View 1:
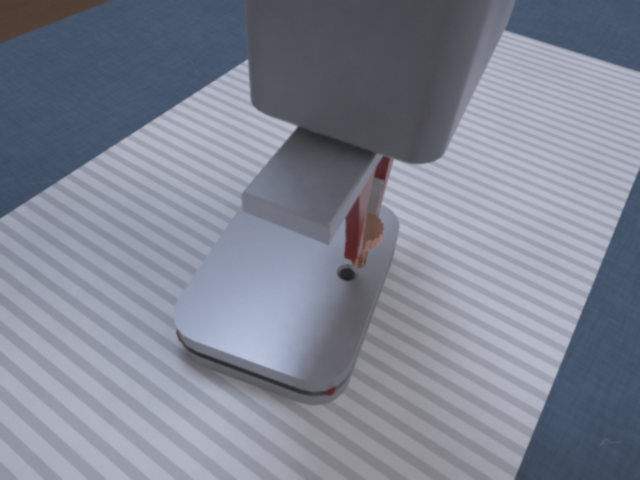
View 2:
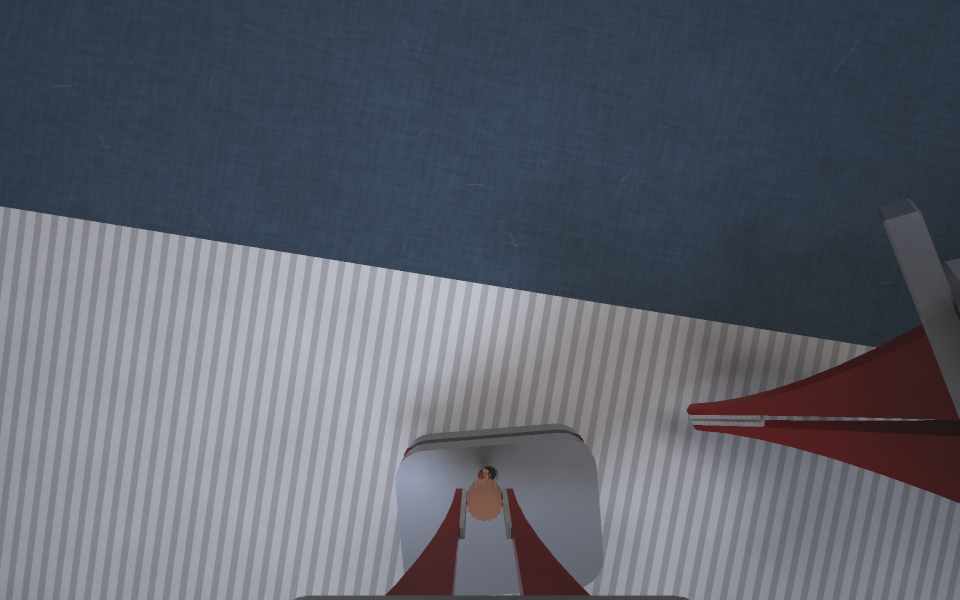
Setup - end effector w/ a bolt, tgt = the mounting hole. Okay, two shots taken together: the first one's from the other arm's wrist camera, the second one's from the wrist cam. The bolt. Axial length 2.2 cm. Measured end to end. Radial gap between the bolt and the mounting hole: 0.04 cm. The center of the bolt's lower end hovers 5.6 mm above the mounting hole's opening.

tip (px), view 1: [358, 262]
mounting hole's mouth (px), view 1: [347, 272]
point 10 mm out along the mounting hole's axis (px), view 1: [349, 257]
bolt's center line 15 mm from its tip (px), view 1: [362, 239]
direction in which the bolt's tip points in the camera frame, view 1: [-0.05, 0.64, 0.77]
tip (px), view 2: [483, 474]
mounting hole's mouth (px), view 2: [488, 475]
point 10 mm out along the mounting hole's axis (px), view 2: [489, 487]
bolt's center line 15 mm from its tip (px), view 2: [484, 492]
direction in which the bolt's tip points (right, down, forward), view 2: [0.00, 0.00, 1.00]
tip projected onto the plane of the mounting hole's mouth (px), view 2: [483, 468]
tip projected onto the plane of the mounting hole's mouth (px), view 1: [357, 271]
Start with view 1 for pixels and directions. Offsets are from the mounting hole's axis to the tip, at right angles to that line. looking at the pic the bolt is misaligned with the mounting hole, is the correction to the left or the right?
to the left
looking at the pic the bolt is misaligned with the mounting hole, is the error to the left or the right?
to the right
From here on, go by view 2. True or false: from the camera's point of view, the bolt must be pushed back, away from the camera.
True
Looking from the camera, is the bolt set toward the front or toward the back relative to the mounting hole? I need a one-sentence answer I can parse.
It is set toward the front.
